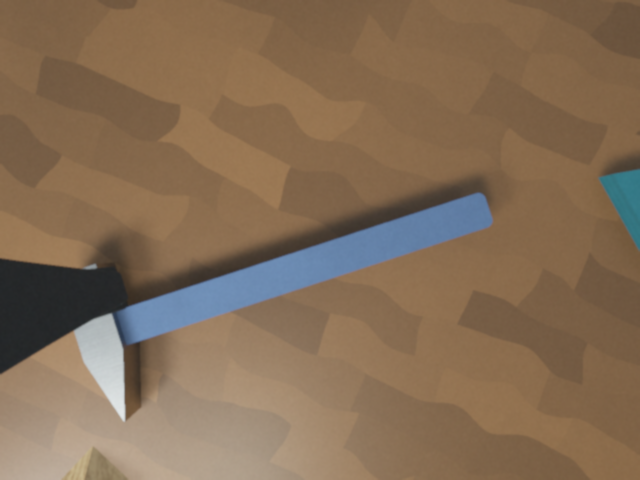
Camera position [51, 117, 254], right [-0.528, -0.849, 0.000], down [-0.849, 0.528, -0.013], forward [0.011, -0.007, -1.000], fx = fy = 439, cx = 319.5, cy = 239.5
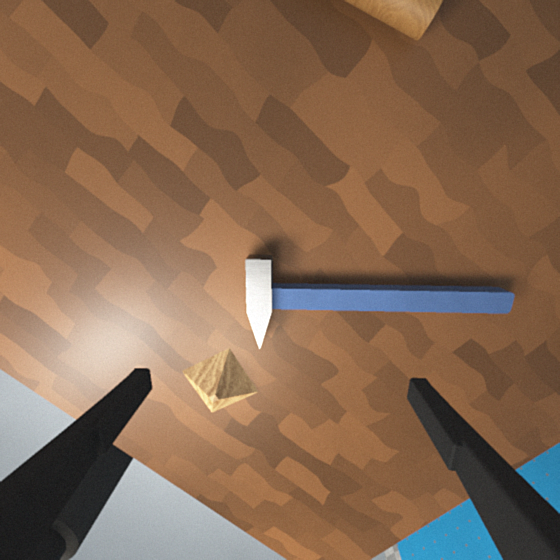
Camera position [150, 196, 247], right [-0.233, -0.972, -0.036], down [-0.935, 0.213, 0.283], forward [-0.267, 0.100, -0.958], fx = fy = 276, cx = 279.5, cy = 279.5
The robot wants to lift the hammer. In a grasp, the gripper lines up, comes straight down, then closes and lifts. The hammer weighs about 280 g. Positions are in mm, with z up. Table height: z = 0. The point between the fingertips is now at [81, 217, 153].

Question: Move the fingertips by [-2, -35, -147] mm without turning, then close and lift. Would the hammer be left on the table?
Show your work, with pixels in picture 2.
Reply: Open fingertips: [265, 272] and [380, 274]
Their height above the table: 5 mm
Way in: a finger hits the hammer at [263, 272].
Answer: Yes.

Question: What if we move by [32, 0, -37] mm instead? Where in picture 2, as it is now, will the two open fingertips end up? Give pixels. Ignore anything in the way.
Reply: [164, 278] and [370, 284]

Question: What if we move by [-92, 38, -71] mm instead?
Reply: [193, 431] and [330, 436]
